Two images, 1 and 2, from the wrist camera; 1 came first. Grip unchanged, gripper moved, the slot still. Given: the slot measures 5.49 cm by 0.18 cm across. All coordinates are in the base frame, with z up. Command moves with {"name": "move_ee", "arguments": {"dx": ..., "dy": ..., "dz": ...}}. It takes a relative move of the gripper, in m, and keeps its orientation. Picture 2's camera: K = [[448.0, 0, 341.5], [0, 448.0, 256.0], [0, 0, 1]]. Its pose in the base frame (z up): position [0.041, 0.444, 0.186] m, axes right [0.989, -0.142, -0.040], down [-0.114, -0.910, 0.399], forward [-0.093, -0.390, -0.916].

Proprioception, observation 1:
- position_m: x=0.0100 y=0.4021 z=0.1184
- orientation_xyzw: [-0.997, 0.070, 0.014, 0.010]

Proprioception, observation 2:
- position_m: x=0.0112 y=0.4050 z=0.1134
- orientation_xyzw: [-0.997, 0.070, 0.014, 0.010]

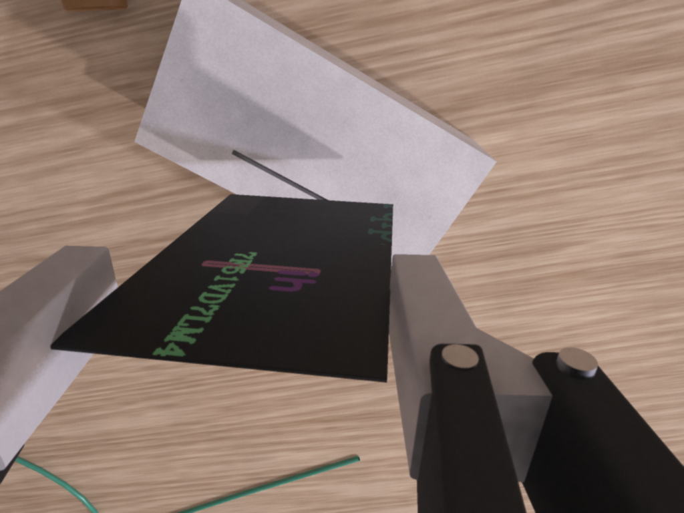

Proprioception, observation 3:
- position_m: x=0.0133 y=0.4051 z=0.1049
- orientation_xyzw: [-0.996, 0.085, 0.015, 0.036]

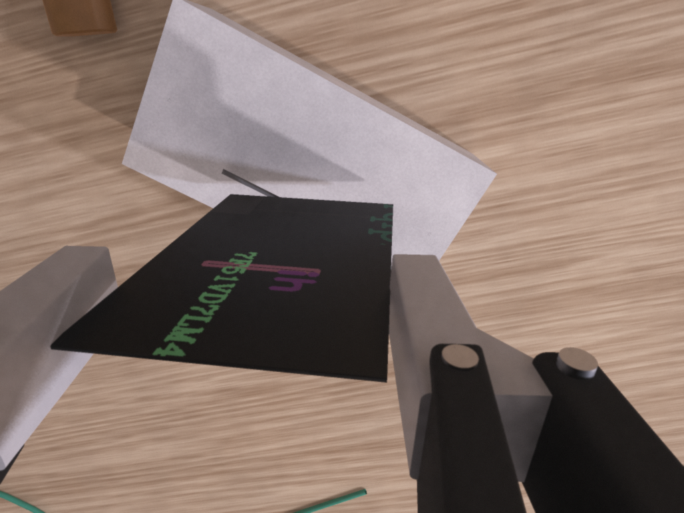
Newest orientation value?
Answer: [-0.996, 0.085, 0.015, 0.036]
